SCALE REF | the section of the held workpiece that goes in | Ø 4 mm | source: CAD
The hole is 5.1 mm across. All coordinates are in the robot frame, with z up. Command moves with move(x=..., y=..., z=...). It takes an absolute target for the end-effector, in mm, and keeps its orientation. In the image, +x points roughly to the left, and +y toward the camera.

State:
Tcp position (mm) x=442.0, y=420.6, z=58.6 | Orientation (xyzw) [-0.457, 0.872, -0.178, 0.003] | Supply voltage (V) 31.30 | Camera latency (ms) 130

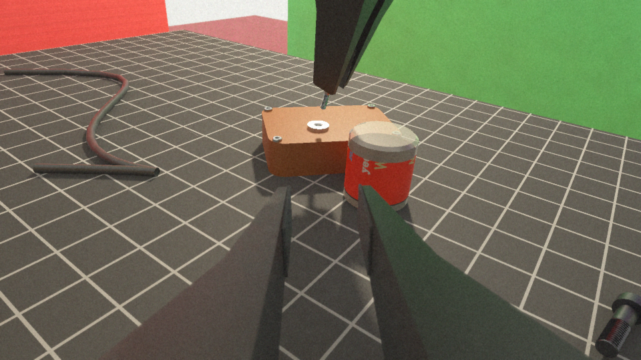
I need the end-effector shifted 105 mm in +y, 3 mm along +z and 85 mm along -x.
move(x=357.0, y=525.6, z=61.6)
